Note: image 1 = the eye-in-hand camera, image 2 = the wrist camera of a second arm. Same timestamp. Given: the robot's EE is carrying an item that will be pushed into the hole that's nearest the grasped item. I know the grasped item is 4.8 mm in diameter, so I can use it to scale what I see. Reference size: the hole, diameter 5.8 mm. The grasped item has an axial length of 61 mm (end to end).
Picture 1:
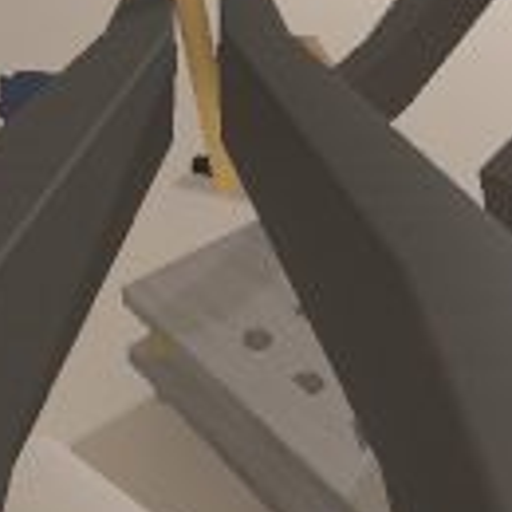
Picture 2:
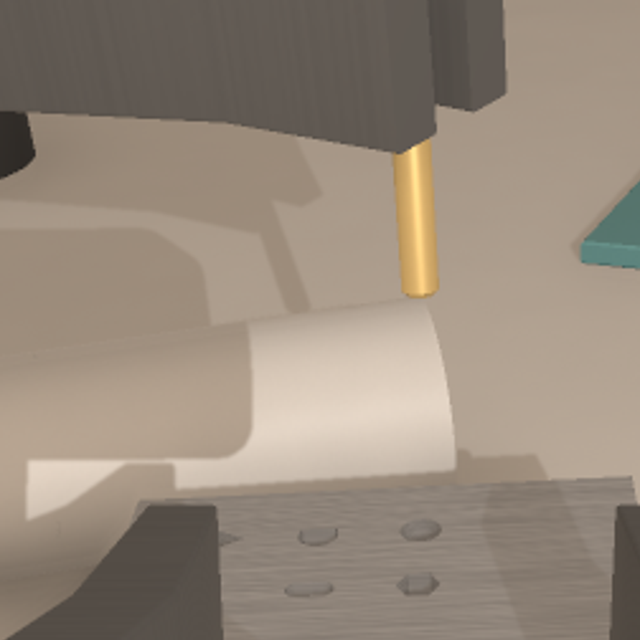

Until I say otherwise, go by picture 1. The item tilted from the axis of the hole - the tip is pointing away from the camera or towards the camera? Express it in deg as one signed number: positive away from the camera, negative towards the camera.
5
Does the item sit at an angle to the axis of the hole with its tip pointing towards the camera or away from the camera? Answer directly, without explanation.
away
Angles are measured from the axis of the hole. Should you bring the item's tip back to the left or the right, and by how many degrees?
The left, 7°
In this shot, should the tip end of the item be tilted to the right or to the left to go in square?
It should be tilted to the left.
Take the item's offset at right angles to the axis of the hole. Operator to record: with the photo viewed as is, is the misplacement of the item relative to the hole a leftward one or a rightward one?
Leftward
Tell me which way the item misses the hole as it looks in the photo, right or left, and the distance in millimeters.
Left, 3.8 millimeters
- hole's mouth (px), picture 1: (256, 339)
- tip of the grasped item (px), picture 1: (228, 189)
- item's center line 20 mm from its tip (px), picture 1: (209, 94)
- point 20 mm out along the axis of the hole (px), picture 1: (253, 252)
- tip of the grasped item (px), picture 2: (420, 295)
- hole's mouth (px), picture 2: (420, 530)
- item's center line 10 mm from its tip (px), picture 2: (415, 216)
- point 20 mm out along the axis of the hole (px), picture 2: (409, 402)
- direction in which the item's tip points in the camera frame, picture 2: [0.06, 0.91, 0.41]
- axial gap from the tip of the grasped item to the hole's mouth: 33.7 mm
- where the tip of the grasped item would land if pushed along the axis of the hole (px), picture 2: (438, 517)
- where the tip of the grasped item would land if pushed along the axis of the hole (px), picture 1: (236, 339)
